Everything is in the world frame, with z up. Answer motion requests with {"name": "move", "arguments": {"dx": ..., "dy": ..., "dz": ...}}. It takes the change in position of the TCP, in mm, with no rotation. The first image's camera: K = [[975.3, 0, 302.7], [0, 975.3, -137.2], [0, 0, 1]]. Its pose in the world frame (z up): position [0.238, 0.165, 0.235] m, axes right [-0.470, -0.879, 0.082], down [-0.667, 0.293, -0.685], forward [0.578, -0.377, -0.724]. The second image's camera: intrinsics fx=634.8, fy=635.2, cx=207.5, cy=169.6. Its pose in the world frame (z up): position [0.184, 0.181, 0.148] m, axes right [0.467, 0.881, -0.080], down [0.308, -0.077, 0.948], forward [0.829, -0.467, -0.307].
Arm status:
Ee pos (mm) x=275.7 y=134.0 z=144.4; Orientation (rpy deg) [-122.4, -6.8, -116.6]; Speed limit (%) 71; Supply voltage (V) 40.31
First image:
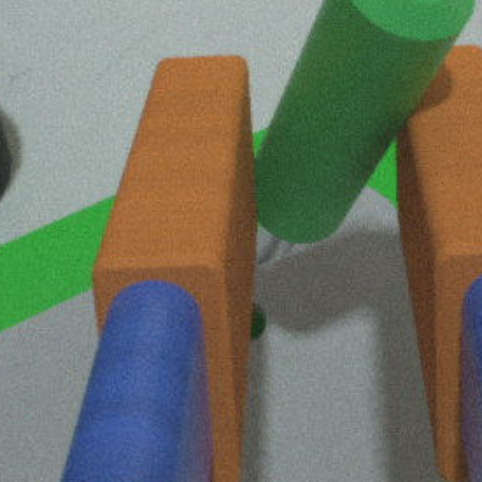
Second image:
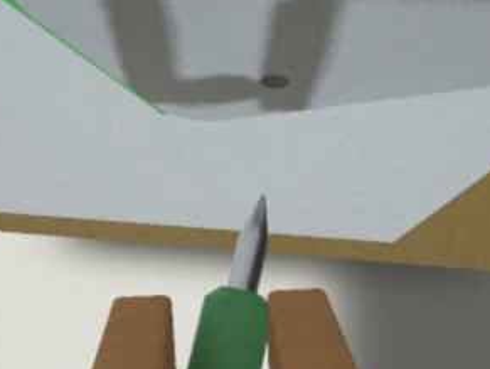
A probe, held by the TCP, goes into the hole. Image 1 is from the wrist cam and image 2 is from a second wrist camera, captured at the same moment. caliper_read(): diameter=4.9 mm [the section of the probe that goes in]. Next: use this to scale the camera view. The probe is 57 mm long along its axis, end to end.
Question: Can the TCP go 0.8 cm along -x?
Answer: {"name": "move", "arguments": {"dx": -8.0, "dy": 0.0, "dz": 0.0}}
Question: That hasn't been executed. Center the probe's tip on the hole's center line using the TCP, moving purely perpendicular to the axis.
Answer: {"name": "move", "arguments": {"dx": 0.4, "dy": 0.7, "dz": 0.0}}
